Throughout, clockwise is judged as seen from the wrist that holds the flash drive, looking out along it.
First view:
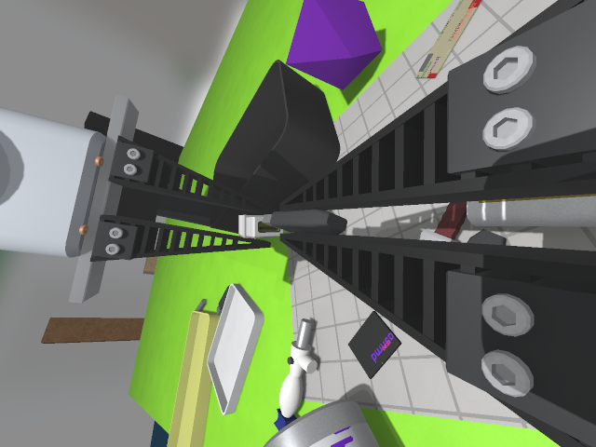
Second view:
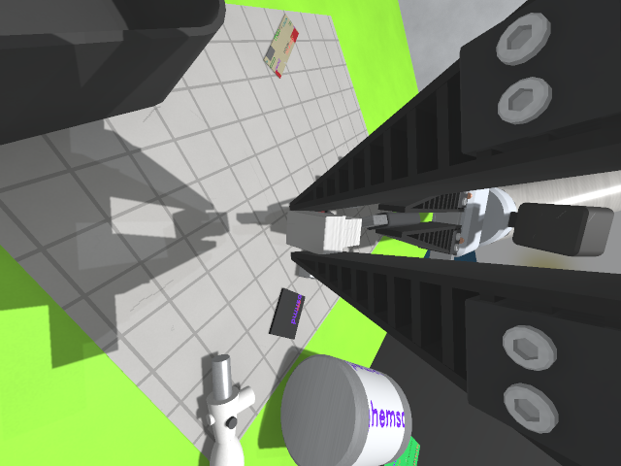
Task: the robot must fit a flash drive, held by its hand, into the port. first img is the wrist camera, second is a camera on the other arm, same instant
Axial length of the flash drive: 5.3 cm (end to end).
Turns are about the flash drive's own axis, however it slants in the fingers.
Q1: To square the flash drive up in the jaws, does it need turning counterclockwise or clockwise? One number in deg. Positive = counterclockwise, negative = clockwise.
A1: 18
